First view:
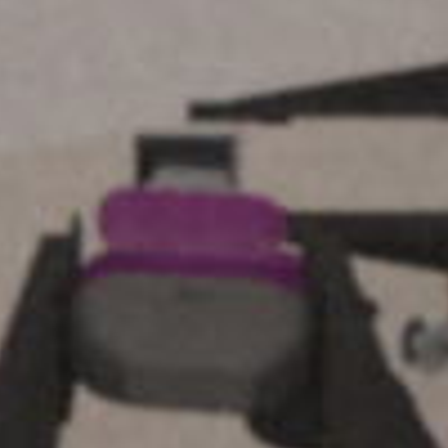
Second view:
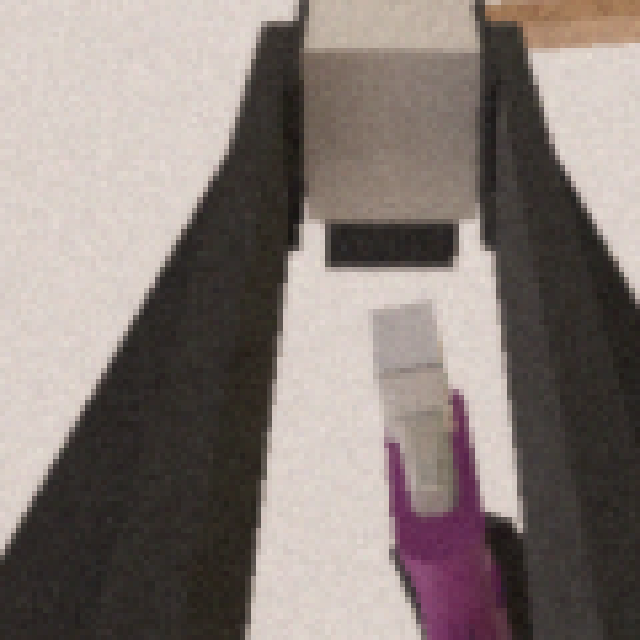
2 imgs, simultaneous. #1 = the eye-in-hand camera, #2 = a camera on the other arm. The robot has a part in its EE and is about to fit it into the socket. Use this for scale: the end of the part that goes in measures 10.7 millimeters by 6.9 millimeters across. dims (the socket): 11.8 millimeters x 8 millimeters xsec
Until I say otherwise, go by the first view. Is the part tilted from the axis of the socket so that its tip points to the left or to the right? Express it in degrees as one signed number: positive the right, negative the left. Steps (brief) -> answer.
Tip at (190,190)
50 mm back along its center line: (190,319)
If it were straight, that would be at (181,237)
The difference has a component of 9.1 px to the right
At about 9.65 px/mm, that's 9.1 / 9.65 = 0.9 mm
Its tail end leans asin(0.9 / 50) = 1° that way, so its tip points to the left
Answer: -1

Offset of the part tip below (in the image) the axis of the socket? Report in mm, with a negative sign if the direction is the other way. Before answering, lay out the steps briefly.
Tip at (190,190), socket at (184,174)
Gap along the axis ≈ 13.0 mm
Pushed straight in, it lands at (192,182)
Its miss has a component of 8.5 px toward the bottom of the picture
Scale that way ≈ 6.18 px/mm
Offset = 8.5 / 6.18 = 1.4 mm
Answer: 1.4

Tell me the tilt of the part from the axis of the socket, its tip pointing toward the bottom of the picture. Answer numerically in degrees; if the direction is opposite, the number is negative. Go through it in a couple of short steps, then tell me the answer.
Tip at (190,190)
50 mm back along its center line: (190,319)
If it were straight, that would be at (181,237)
The difference has a component of 83.3 px toward the bottom of the picture
At about 9.56 px/mm, that's 83.3 / 9.56 = 8.7 mm
Its tail end leans asin(8.7 / 50) = 10° that way, so its tip points toward the top of the picture
Answer: -10
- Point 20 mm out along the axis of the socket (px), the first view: (180,185)
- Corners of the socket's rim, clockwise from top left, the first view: (147,149), (220,149), (220,199), (147,198)
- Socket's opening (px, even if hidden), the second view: (390,220)
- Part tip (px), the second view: (404,335)
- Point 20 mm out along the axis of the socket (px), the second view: (390,381)
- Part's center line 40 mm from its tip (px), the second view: (464,625)
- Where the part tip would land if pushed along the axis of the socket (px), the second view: (404,227)

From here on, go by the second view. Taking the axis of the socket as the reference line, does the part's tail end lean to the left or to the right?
Right

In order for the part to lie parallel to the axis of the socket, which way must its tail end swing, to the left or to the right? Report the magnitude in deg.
Left, 10°
